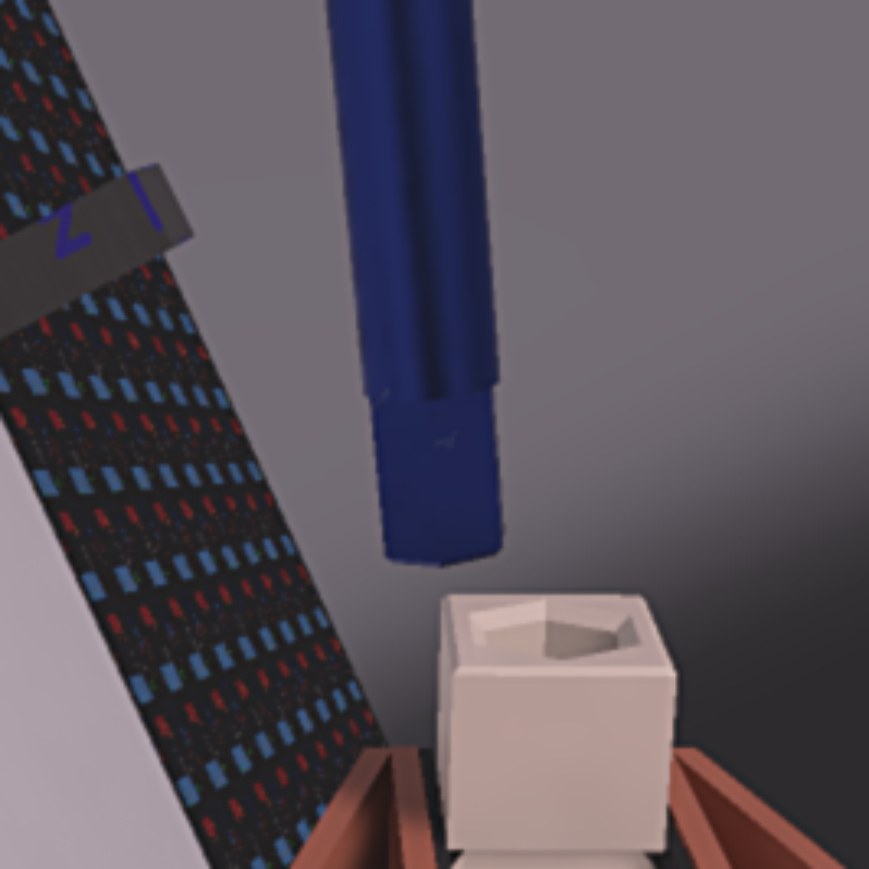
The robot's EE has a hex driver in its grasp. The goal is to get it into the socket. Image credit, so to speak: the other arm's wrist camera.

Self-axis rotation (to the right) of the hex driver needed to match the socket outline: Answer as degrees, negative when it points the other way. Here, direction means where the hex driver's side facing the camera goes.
6
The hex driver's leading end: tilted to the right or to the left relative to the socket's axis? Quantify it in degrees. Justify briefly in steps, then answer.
Leading end at (445, 551)
20 mm back along its center line: (416, 210)
If it were straight, that would be at (455, 209)
The difference has a component of 38.7 px to the left
At about 17.71 px/mm, that's 38.7 / 17.71 = 2.2 mm
Its back end leans asin(2.2 / 20) = 6° that way, so its leading end points to the right
So: 6° right
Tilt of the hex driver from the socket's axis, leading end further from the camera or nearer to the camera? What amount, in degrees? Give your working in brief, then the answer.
If it were straight, the hex driver would be seen about 74° from end-on
It's seen about 74° from end-on
Its back end leans 74 - 74 = 0°
So: 0°
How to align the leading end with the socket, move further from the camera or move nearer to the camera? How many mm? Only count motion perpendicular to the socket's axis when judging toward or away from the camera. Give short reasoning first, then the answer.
Leading end at (445, 551), socket at (553, 628)
Gap along the axis ≈ 1.7 mm
Pushed straight in, it lands at (445, 578)
Its miss has a component of 47.3 px further from the camera
Scale that way ≈ 5.22 px/mm
Offset = 47.3 / 5.22 = 9.1 mm
So: 9.1 mm nearer
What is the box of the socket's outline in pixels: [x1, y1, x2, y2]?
[484, 606, 623, 652]
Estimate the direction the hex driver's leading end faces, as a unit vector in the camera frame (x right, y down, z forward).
[0.11, 0.92, 0.38]
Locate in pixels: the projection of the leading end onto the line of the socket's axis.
(554, 600)
